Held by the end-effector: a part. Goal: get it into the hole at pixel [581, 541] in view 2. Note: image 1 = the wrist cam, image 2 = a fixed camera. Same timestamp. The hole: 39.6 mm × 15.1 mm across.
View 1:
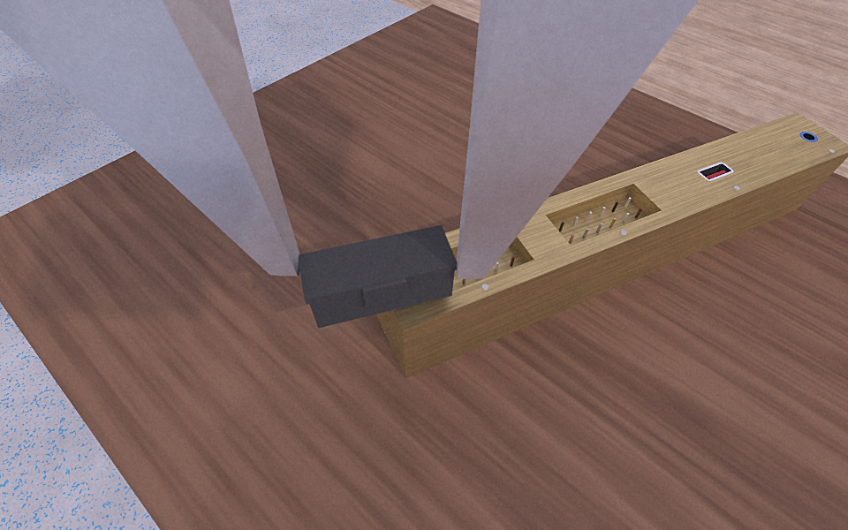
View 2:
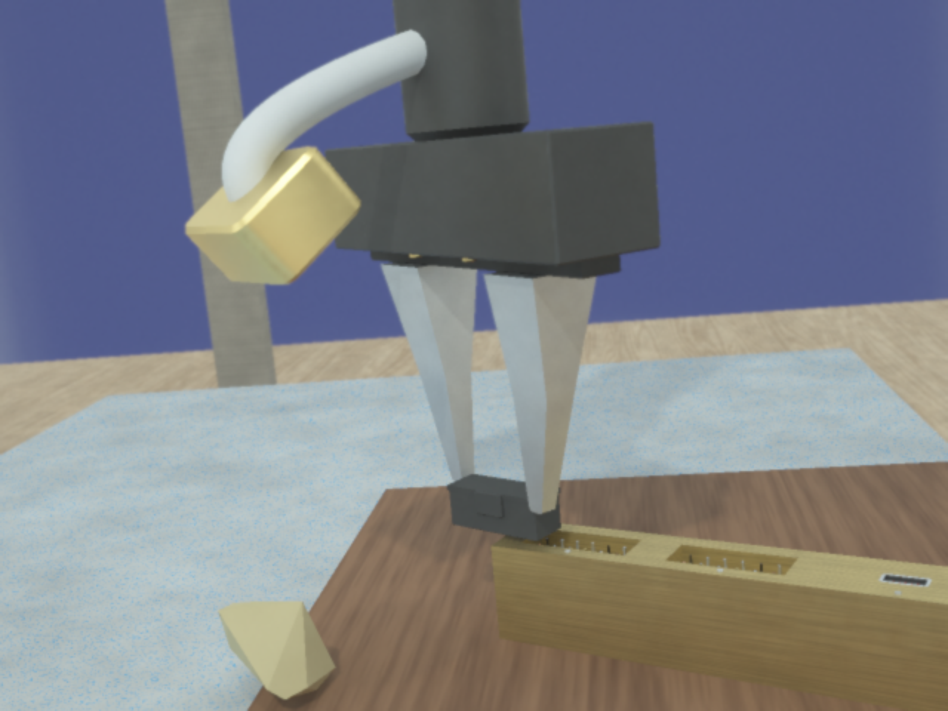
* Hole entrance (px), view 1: [469, 262]
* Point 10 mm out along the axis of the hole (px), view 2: [578, 514]
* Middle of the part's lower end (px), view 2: [506, 526]
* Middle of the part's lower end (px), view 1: [381, 291]
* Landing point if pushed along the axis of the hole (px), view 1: [382, 296]
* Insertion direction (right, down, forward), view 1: [-0.03, 0.60, 0.80]
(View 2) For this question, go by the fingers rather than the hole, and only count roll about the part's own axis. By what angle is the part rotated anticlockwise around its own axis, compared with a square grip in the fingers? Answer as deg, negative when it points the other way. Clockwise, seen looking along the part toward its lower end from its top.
17
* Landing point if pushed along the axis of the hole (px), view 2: [506, 532]
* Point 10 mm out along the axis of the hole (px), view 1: [472, 242]
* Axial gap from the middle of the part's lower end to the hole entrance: 2.3 mm
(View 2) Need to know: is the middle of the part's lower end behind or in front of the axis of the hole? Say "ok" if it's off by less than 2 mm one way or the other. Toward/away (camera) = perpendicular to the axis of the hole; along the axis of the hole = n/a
Behind
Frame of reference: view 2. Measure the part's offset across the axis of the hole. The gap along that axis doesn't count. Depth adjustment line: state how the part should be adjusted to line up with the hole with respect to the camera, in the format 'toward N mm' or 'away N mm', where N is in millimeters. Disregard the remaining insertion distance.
toward 14.3 mm
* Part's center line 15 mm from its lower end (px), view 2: [502, 487]
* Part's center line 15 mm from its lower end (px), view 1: [377, 260]
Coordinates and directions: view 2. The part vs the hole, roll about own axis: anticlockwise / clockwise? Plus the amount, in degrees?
Clockwise, 9 degrees
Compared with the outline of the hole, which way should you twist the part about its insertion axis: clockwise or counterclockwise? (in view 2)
Twist it counterclockwise.
